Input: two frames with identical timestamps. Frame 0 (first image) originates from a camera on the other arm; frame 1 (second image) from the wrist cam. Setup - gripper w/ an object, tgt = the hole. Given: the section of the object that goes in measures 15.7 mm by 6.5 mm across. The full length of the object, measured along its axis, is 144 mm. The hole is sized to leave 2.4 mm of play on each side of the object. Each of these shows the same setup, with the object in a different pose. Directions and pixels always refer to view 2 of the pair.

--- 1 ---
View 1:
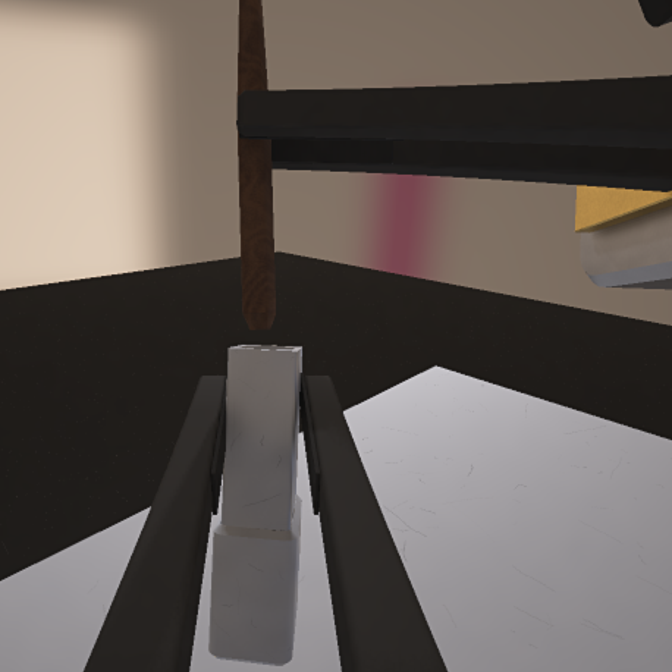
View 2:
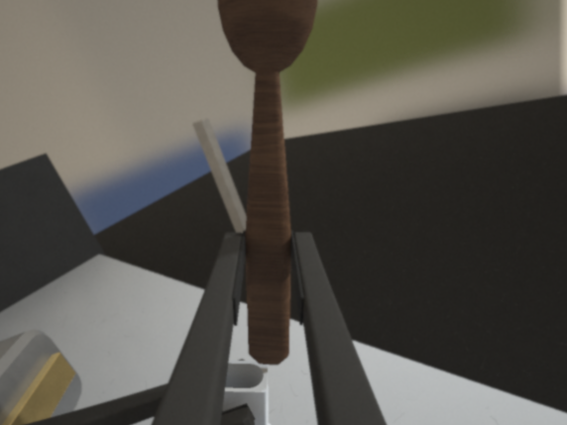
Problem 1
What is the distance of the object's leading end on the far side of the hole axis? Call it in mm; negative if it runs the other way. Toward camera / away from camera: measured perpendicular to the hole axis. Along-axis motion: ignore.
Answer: +2

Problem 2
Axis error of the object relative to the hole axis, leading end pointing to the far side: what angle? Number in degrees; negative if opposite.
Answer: -4

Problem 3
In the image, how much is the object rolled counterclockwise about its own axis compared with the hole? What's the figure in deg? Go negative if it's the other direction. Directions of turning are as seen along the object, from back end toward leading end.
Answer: -4
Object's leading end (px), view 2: (268, 360)
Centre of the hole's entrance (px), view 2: (236, 375)
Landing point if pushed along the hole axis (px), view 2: (268, 368)
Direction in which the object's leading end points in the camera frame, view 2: [0.00, 0.95, 0.31]

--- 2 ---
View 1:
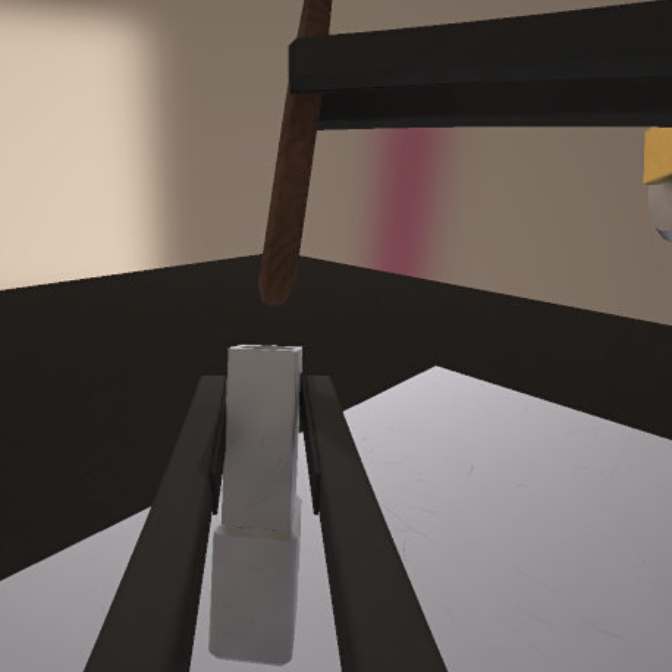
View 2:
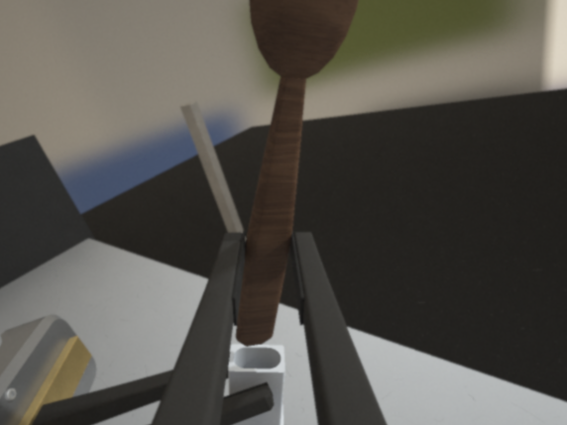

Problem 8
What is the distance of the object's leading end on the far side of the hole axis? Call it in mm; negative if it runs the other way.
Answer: -1

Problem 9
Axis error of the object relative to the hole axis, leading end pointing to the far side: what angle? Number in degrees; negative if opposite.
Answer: +5

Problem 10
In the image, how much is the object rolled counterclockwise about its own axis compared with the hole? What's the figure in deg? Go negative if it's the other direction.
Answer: +16
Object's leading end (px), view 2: (253, 341)
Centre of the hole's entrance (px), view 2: (257, 357)
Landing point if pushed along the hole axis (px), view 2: (253, 359)
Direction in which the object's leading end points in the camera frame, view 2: [-0.13, 0.86, 0.49]

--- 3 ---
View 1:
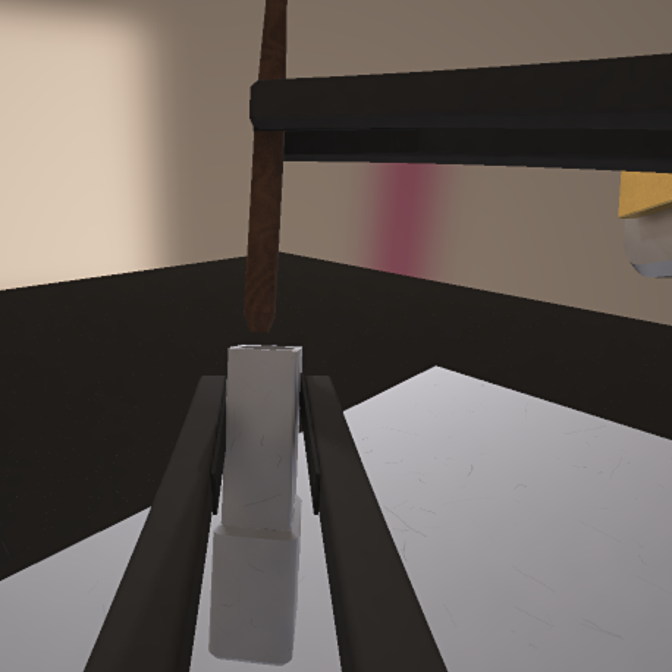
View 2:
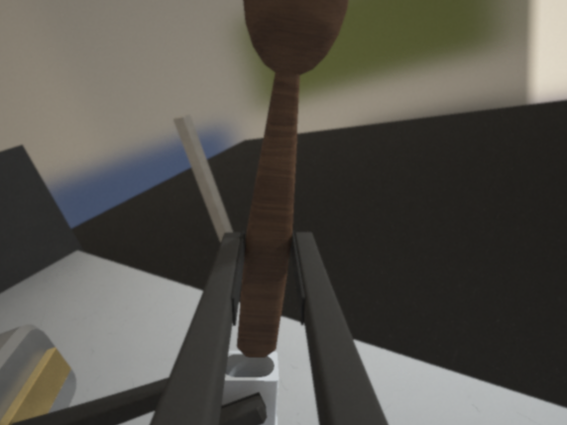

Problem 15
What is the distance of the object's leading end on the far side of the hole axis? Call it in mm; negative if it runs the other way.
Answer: +3

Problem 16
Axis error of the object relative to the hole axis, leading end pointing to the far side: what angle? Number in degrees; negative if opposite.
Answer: 0

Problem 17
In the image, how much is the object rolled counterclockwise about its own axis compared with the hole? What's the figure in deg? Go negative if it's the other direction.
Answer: +2
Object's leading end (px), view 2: (255, 353)
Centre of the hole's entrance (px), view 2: (248, 365)
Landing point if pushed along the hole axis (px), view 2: (255, 360)
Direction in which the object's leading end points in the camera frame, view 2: [-0.10, 0.92, 0.38]

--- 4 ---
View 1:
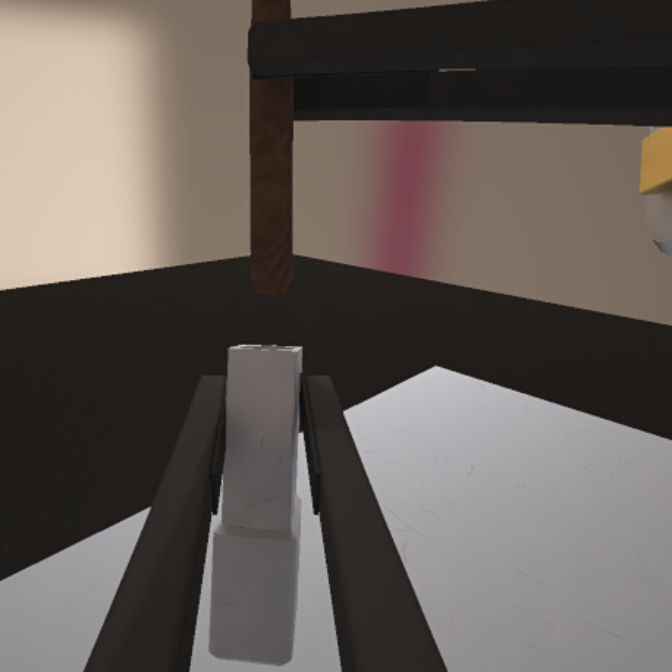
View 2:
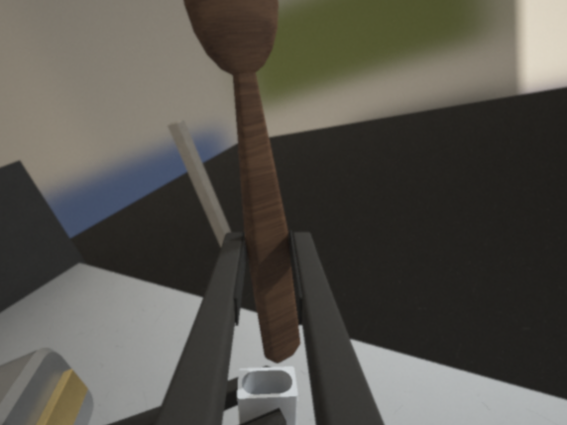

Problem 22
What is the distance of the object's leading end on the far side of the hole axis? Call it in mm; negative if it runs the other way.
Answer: +1

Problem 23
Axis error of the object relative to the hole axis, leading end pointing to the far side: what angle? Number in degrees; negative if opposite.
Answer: -1

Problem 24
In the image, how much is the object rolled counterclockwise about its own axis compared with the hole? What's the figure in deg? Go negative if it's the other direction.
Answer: +28
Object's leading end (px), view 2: (283, 356)
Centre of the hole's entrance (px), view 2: (267, 381)
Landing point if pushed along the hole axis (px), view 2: (283, 379)
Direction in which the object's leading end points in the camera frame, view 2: [0.12, 0.93, 0.35]

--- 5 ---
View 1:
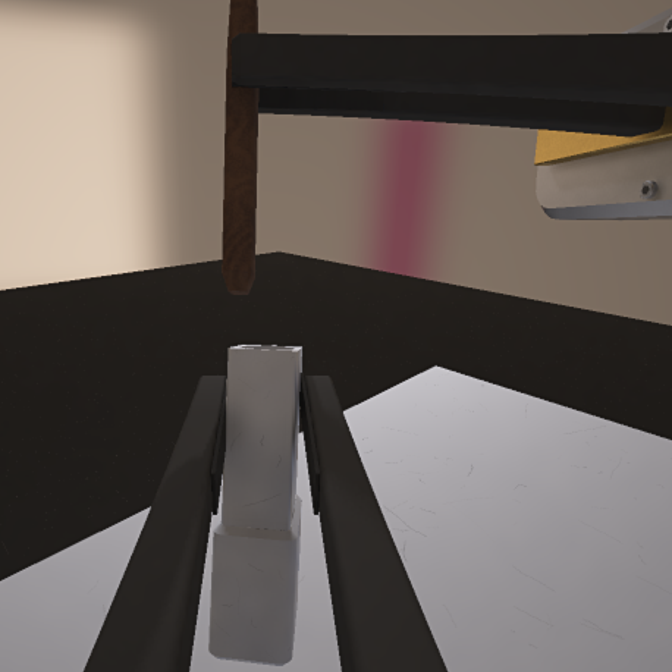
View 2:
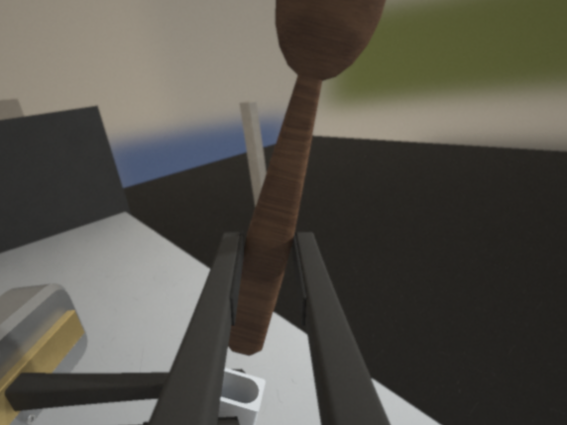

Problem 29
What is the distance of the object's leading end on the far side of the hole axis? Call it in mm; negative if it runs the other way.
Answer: +7

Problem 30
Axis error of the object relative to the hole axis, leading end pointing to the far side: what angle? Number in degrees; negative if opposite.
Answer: -1

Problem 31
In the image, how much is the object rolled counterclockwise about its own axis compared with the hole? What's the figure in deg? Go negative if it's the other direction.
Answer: +4
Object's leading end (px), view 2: (241, 350)
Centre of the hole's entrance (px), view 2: (233, 386)
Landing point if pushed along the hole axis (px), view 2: (237, 371)
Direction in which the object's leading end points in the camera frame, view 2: [-0.22, 0.90, 0.39]
